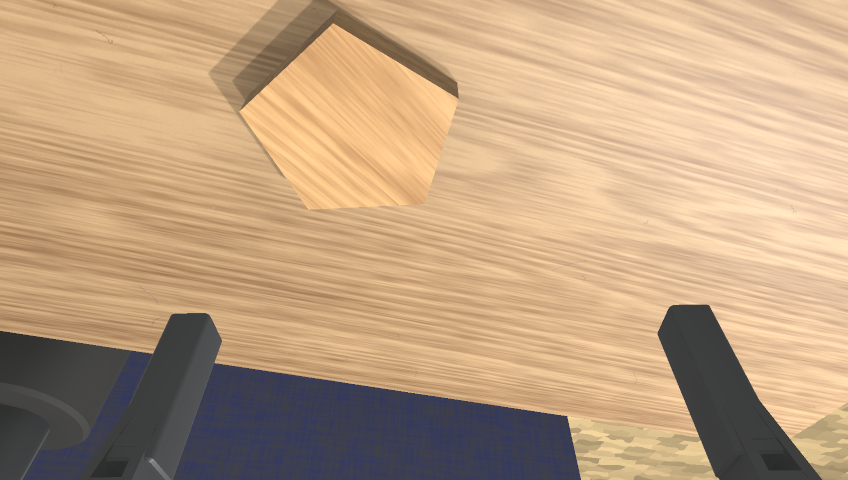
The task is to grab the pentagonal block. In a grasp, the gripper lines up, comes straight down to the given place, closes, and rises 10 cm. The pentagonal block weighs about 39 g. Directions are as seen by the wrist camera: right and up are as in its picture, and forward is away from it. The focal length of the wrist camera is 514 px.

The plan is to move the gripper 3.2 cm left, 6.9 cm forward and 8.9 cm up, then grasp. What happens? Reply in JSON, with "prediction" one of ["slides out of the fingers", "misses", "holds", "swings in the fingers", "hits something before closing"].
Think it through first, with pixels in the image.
Open fingertips: (204, 49) and (482, 41)
Their height above the table: 0.9 cm
Way in: clear.
The fingers overlap it by 0.5 cm from their tips.
They meet a corner or a slope.
That's too steep for friction to hold.
Answer: {"prediction": "slides out of the fingers"}

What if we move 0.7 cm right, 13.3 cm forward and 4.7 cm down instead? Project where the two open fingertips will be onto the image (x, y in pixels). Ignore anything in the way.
(341, 377) and (549, 374)

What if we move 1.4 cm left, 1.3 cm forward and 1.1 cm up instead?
(182, 275) and (582, 268)
